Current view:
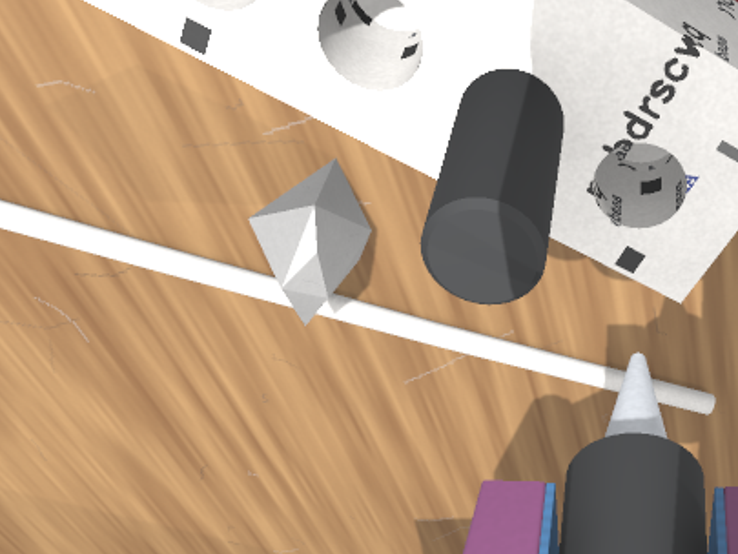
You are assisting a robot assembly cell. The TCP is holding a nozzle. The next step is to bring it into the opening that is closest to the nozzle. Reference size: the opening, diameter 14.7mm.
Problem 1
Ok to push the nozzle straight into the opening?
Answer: Yes. It's lined up and straight, so guide it straight in.
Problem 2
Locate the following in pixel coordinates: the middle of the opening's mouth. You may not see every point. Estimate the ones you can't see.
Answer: (639, 187)
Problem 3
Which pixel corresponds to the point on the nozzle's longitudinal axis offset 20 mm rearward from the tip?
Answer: (635, 472)
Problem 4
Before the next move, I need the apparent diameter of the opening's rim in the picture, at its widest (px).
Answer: 94
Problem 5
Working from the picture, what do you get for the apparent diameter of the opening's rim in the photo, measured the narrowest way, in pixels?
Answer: 84
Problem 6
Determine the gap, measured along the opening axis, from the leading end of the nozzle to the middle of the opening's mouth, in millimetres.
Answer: 42
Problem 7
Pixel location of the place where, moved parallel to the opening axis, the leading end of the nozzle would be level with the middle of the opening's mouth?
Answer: (642, 184)
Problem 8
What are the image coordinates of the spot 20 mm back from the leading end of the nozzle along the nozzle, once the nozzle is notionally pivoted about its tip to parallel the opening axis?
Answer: (635, 472)
